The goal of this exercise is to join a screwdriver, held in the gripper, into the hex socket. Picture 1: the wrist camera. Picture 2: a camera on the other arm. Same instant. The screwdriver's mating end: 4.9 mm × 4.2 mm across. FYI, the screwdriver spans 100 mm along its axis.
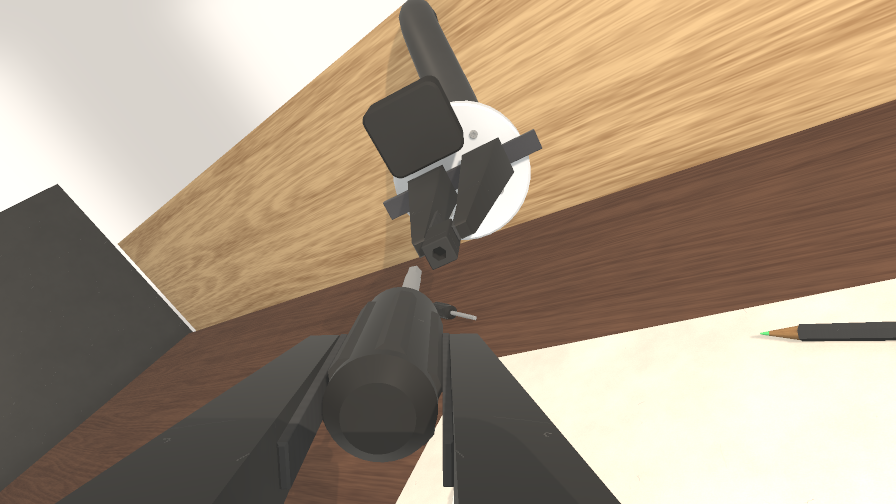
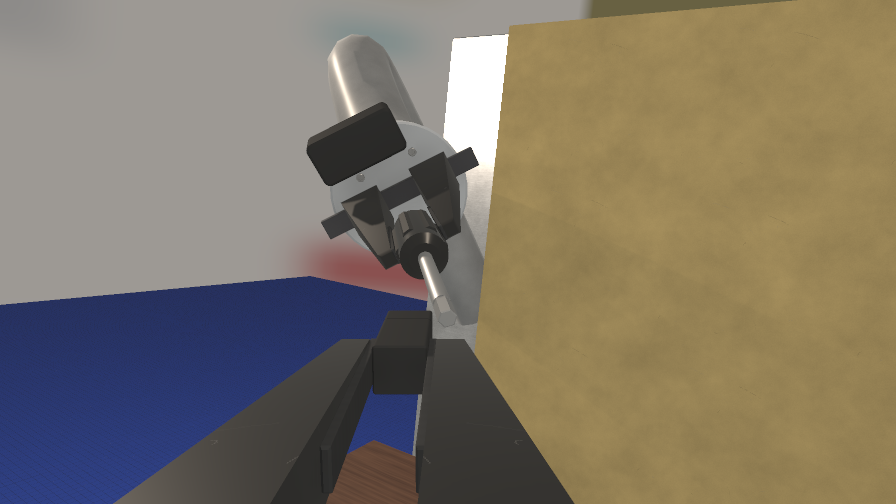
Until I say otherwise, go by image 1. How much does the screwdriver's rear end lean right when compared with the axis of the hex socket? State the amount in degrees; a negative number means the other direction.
2
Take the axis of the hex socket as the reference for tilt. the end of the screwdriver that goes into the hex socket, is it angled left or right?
left
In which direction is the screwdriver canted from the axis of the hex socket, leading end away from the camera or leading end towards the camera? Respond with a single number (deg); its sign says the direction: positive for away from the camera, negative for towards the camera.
10
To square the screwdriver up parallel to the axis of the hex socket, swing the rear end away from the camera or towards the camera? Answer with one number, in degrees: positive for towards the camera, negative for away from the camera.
-10
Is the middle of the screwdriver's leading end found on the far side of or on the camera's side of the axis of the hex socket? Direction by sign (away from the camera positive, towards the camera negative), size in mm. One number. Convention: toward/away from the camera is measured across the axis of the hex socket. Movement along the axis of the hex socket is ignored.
6
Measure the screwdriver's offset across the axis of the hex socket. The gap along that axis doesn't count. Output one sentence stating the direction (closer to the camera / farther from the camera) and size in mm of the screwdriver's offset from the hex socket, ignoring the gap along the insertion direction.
The screwdriver is 6 mm farther from the camera.
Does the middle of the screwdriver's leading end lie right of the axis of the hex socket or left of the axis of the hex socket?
left
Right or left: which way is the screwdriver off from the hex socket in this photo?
It's off to the left.
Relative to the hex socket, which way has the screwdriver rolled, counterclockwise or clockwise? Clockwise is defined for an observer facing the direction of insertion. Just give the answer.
clockwise
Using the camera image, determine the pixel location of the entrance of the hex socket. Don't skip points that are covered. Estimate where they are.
(439,253)
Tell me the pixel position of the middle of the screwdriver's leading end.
(414,272)
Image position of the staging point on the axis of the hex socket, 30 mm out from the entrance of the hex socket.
(429,287)
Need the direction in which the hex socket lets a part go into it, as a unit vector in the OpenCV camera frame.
[0.07, -0.32, 0.94]
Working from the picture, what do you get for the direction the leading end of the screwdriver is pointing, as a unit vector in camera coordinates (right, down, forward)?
[-0.02, -0.17, 0.99]
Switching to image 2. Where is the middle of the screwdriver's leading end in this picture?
(447,318)
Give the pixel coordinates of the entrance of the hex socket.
(410,330)
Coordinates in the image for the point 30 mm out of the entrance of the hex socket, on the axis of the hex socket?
(418,297)
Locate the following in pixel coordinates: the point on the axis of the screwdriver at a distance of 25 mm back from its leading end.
(435,285)
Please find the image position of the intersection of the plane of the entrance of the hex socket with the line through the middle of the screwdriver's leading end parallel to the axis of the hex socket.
(447,329)
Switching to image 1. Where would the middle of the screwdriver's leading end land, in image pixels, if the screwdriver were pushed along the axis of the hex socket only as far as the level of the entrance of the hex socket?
(418,263)
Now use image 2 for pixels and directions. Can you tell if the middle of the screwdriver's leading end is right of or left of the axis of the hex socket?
right
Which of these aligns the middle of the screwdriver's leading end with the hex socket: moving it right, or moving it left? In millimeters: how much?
8 mm left
